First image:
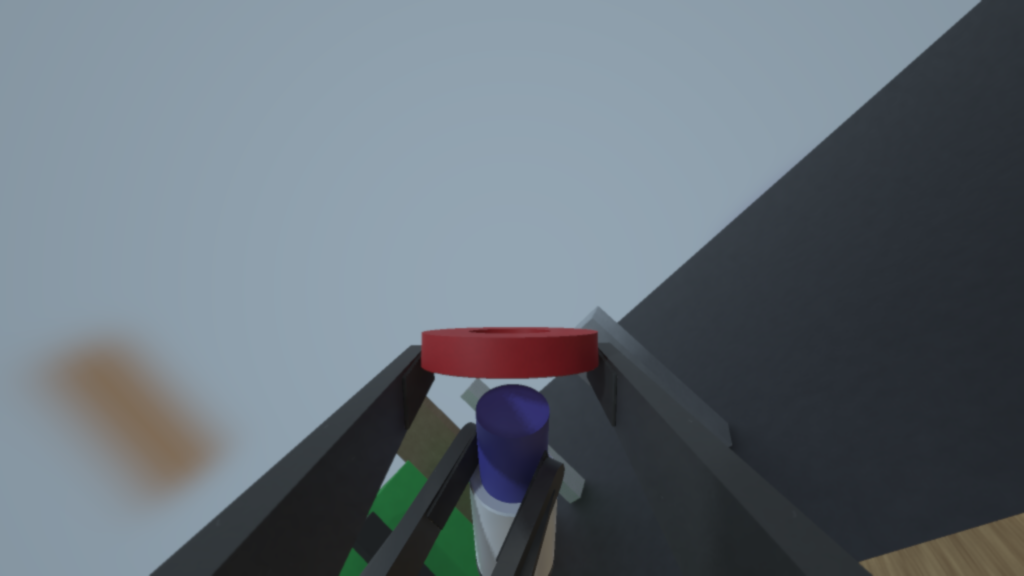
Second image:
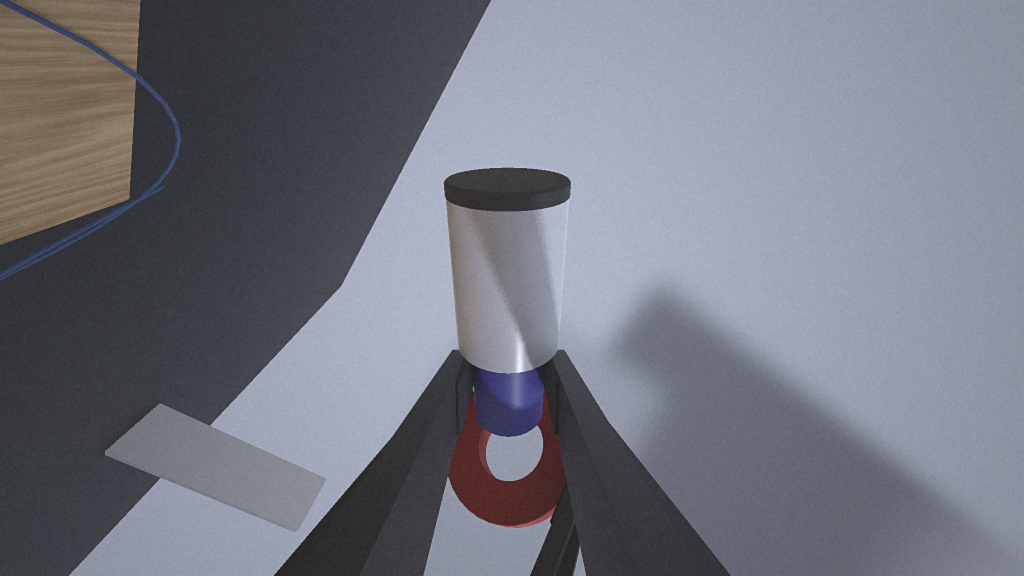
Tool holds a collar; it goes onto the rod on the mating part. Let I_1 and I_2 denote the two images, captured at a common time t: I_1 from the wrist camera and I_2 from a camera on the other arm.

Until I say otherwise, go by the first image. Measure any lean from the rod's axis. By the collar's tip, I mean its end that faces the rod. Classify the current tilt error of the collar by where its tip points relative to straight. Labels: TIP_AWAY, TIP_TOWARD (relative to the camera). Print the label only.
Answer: TIP_TOWARD

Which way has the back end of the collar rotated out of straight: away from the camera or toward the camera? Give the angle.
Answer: Away from the camera, 29°

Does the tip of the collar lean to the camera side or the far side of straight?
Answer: It leans to the camera side, by 29°.
